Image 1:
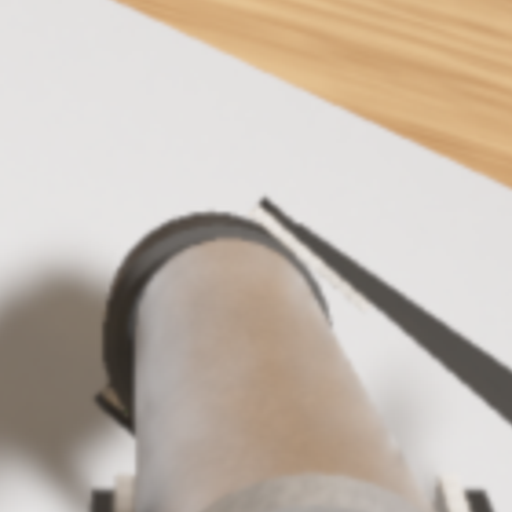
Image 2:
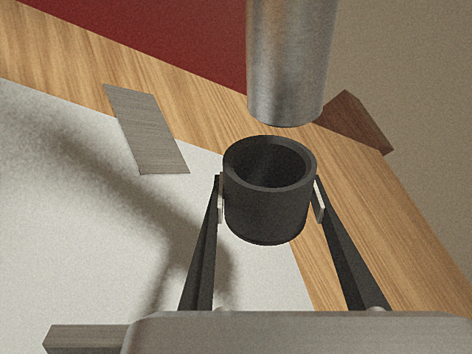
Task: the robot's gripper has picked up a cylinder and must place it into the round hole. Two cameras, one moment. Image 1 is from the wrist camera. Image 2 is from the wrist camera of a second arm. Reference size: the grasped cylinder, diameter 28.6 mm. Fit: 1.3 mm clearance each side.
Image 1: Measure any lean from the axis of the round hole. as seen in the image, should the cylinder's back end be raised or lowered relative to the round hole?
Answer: it should be raised.
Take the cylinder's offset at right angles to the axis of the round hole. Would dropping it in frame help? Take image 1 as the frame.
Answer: Yes
